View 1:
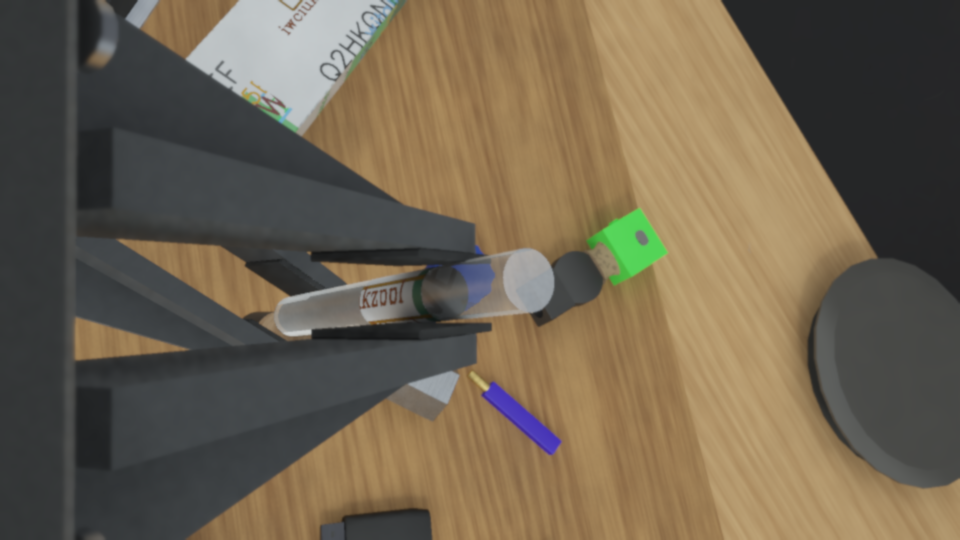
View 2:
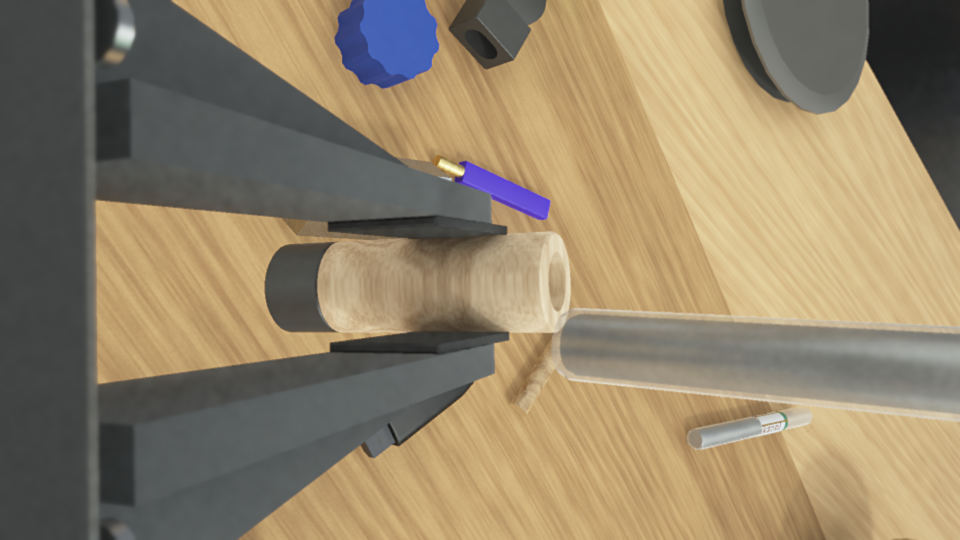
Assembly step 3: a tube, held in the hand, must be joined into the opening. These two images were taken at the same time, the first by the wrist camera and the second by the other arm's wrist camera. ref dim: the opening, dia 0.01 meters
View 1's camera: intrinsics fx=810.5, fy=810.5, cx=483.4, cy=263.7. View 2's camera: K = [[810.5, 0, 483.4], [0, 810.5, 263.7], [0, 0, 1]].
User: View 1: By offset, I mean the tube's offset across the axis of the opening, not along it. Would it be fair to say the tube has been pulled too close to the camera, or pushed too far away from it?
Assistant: pulled
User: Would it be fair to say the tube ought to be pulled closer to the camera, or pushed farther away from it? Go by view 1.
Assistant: pushed
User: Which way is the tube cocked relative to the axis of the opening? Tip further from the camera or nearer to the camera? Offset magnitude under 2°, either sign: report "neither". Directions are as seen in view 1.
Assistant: further
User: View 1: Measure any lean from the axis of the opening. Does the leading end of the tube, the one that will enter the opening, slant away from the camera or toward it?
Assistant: away
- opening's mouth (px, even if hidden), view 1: (365, 344)
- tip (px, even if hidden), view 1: (291, 316)
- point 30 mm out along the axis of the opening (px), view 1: (444, 348)
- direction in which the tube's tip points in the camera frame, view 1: [-0.57, 0.11, 0.81]
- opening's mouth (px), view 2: (557, 281)
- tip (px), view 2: (567, 343)
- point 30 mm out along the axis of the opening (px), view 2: (746, 277)
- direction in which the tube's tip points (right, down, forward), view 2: [-0.82, -0.01, 0.57]
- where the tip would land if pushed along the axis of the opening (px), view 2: (493, 343)
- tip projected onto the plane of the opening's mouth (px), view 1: (267, 316)
